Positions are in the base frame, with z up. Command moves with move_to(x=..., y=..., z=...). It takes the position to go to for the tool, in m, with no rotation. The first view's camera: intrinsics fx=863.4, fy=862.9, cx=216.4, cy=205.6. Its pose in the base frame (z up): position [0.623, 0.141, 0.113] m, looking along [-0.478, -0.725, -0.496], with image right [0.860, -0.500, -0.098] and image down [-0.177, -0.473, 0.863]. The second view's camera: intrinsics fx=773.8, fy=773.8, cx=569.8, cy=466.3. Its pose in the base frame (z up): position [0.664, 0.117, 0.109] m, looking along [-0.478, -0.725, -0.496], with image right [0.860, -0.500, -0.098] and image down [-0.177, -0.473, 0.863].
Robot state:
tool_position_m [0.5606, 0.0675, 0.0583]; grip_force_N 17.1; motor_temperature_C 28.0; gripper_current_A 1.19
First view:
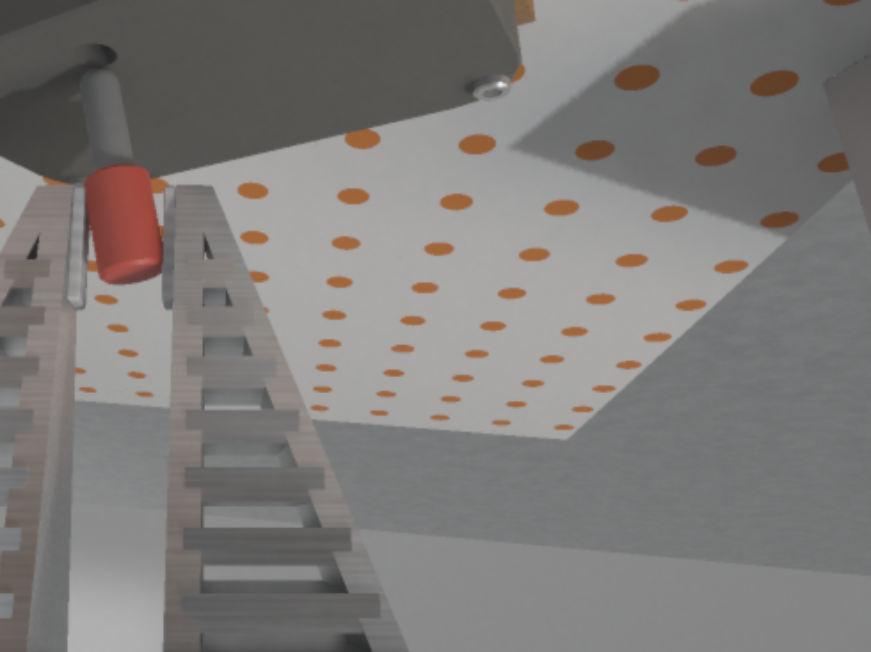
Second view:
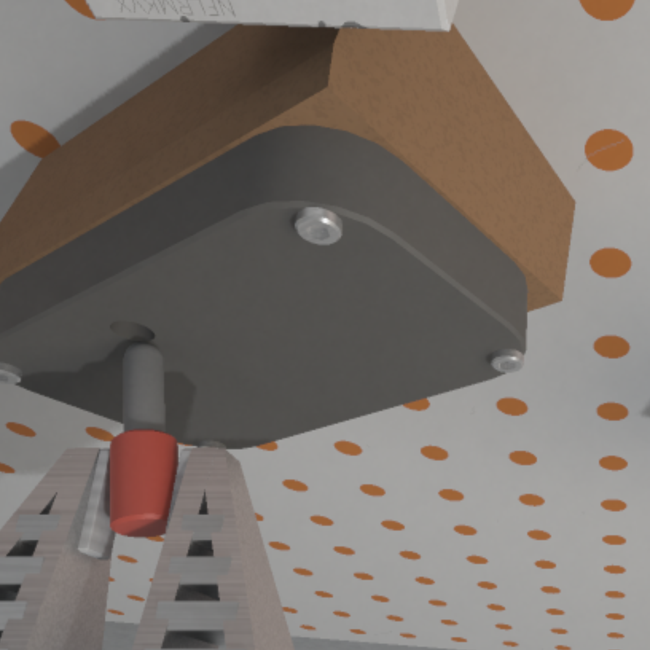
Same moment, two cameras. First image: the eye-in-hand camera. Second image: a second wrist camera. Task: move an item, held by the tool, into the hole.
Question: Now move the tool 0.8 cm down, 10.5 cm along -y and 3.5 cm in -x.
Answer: move_to(x=0.5256, y=-0.0375, z=0.0503)
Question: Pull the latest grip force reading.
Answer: 17.1 N
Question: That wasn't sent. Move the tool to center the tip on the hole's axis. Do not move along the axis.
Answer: move_to(x=0.5626, y=0.0704, z=0.0589)
